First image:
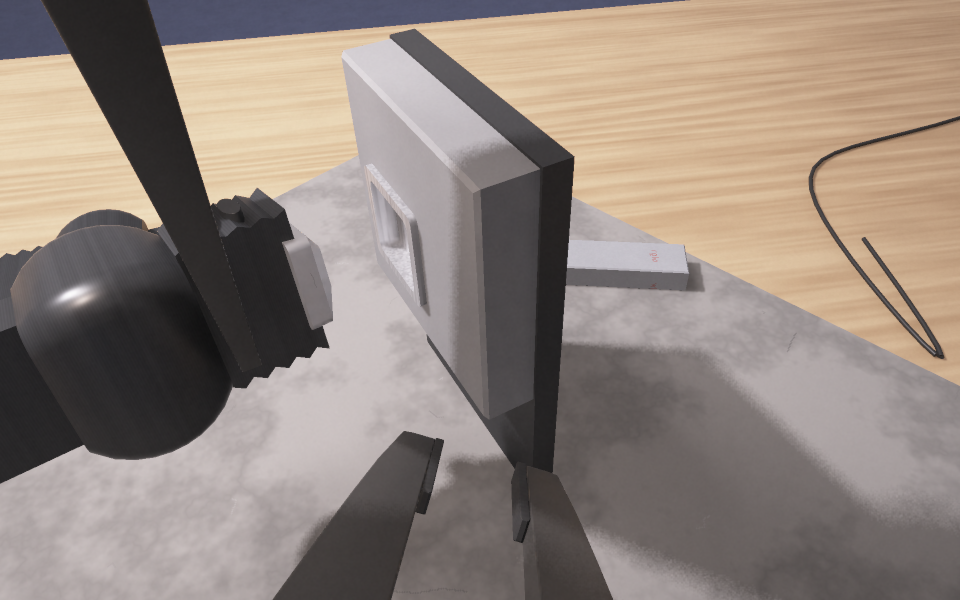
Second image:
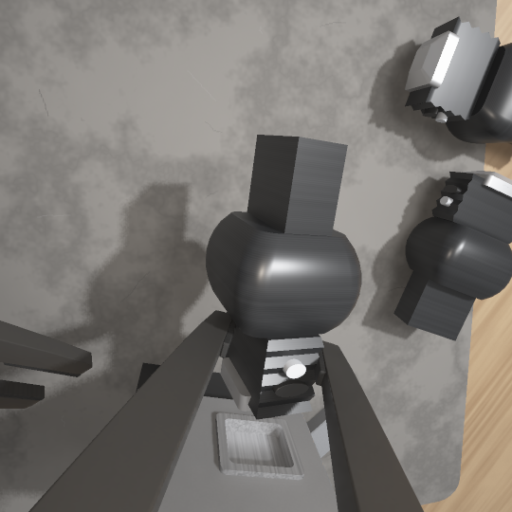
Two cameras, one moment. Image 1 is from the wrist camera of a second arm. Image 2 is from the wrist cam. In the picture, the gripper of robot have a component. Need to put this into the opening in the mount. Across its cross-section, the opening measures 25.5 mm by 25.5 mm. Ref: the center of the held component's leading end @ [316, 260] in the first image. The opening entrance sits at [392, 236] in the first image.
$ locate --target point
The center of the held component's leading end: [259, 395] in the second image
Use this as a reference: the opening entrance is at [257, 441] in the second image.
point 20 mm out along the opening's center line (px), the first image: [326, 259]
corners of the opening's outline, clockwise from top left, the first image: [369, 178], [405, 224], [414, 294], [380, 247]
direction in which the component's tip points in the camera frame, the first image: [0.82, -0.40, 0.42]
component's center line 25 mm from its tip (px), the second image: [269, 333]
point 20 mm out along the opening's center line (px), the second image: [270, 397]
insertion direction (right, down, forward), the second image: [-0.25, 0.95, 0.16]
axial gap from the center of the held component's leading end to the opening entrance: 24 mm
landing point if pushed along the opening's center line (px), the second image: [244, 450]
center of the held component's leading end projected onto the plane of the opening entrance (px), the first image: [398, 231]
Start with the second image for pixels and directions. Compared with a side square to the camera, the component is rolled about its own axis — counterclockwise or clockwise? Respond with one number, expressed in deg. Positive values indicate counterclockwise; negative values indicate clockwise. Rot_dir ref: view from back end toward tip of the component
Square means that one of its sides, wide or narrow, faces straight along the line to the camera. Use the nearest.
+26
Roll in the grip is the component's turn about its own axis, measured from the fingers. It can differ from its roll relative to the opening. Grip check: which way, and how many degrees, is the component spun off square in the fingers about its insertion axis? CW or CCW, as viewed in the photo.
CCW 27°
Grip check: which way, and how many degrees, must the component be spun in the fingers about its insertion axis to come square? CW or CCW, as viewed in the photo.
CW 27°
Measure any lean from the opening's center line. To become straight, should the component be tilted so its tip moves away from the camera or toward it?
It should be tilted so its tip moves toward the camera.
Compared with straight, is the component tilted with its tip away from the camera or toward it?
It's tilted with its tip away from the camera.
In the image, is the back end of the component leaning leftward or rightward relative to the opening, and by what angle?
Leftward, 6°
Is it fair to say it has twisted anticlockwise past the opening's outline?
Yes
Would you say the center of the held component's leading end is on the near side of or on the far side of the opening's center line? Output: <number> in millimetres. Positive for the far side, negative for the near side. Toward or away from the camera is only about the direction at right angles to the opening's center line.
-8
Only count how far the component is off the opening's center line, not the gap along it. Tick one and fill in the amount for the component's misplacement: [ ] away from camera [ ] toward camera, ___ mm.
Toward camera, 8 mm
